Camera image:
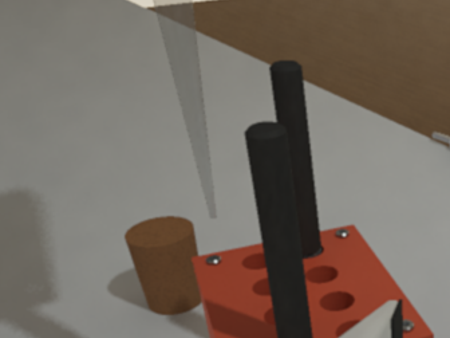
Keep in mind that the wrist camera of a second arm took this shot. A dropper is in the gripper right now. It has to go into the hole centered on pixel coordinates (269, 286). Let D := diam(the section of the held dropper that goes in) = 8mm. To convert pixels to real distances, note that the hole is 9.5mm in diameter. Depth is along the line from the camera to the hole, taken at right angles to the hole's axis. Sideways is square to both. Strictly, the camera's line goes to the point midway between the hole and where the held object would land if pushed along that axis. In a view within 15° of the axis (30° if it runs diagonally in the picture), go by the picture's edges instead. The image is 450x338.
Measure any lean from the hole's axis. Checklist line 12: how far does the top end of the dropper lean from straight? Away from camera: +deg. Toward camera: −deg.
2.2°
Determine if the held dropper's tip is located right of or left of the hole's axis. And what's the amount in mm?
left, 10.9 mm
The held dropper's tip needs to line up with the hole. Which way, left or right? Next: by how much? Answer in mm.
right, 10.9 mm
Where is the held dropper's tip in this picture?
(213, 217)
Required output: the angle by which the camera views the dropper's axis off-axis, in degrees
65.8°
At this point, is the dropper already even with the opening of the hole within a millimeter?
no
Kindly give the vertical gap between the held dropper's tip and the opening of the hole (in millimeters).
23.4 mm
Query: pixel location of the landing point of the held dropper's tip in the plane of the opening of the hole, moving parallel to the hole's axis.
(228, 292)
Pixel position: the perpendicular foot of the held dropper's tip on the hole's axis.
(257, 211)
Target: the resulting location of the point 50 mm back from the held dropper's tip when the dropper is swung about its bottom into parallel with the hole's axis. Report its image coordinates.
(172, 14)
